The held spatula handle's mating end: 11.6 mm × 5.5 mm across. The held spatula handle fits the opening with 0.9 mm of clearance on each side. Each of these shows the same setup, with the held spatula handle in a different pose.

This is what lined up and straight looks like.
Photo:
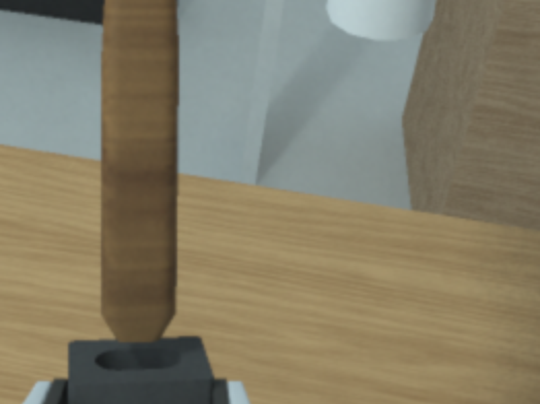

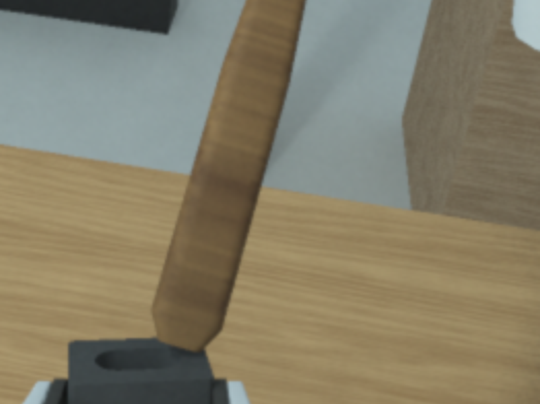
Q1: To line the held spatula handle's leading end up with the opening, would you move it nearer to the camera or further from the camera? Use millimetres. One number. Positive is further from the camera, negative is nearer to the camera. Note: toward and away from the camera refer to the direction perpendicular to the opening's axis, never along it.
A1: -1
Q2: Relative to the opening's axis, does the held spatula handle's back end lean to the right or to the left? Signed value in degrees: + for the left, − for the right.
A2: -16
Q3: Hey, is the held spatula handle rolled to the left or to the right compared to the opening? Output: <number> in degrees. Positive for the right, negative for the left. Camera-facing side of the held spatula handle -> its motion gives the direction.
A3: -1

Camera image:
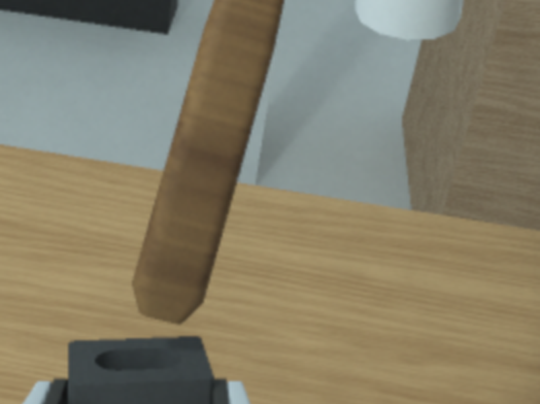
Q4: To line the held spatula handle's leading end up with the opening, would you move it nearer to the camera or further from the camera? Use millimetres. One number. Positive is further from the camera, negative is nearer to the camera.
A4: -1
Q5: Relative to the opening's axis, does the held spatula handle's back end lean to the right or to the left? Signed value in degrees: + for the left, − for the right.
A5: -15
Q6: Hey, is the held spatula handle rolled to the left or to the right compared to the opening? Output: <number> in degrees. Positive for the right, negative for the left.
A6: 0

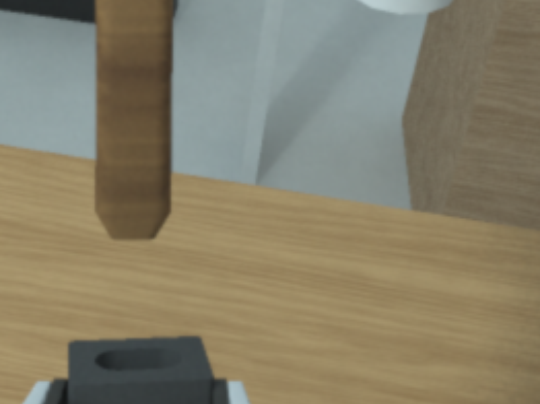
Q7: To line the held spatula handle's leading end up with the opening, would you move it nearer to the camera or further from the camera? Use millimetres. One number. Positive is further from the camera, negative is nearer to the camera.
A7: -1
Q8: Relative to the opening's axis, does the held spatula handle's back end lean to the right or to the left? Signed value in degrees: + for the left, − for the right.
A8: 0
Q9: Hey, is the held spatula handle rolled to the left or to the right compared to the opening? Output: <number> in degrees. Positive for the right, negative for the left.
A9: -2

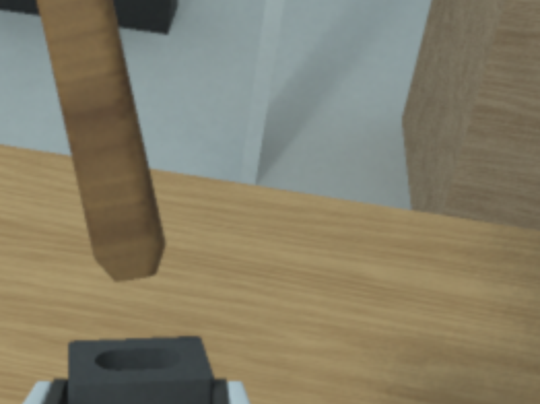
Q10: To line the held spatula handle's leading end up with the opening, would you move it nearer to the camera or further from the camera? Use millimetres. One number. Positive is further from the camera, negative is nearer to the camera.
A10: -1
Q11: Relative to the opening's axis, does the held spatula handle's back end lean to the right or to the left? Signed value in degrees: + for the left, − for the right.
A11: 13
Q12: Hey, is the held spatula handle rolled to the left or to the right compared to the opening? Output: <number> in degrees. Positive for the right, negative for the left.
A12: -21

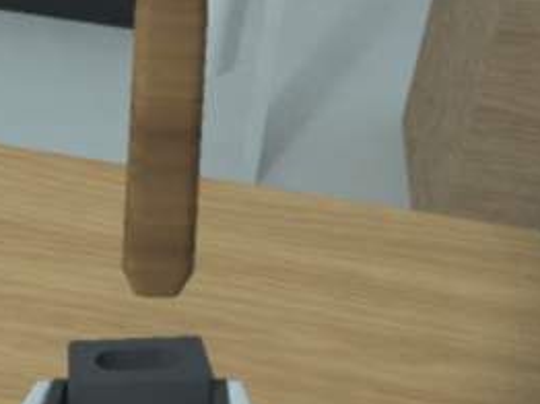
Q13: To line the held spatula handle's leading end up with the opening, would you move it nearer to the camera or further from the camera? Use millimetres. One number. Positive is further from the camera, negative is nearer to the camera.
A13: -5
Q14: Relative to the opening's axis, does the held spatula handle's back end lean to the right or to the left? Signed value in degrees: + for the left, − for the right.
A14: -3
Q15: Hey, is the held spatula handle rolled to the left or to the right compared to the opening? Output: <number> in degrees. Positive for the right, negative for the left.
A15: 1

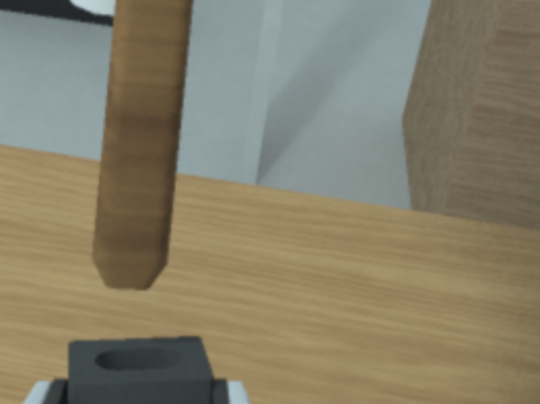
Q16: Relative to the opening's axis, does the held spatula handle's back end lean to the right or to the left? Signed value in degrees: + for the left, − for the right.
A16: -5
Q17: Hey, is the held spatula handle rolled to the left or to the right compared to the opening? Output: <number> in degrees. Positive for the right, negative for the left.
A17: -1

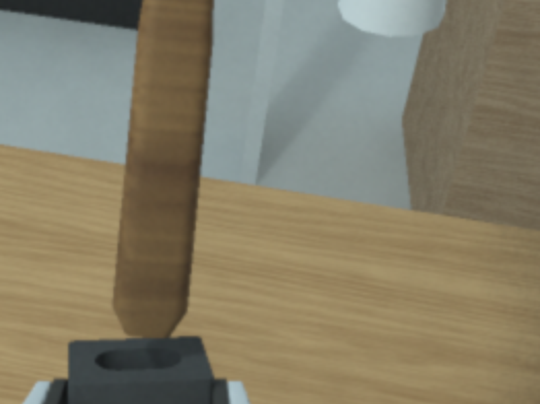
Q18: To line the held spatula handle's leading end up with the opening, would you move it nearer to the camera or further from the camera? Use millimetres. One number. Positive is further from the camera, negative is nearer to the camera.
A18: 1
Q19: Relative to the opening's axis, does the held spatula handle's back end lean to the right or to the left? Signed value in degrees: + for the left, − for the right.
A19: -5
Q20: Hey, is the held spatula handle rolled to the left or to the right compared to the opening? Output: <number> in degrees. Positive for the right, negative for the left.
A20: 1
